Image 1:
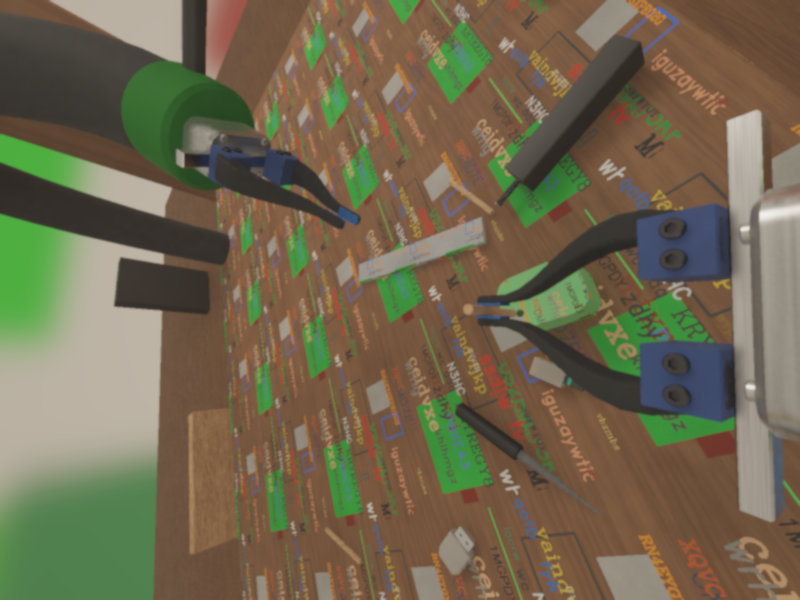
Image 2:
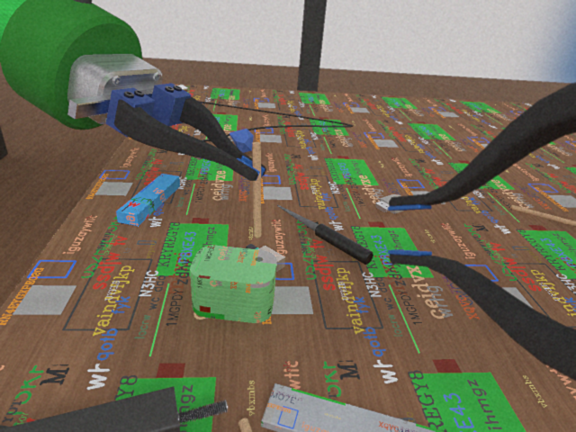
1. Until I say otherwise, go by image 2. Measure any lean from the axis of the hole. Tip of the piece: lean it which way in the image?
Left
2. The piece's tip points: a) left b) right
b
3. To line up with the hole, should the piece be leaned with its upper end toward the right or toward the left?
Its upper end should be leaned toward the right.
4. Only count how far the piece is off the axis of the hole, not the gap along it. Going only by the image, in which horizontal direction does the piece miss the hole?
Leftward
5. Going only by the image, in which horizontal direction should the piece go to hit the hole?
Rightward
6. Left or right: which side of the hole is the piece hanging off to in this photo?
left
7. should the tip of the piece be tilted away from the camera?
yes
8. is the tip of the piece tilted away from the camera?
no
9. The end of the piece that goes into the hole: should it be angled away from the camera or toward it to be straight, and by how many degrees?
Away from the camera, 5°
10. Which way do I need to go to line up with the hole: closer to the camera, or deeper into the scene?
Closer to the camera.
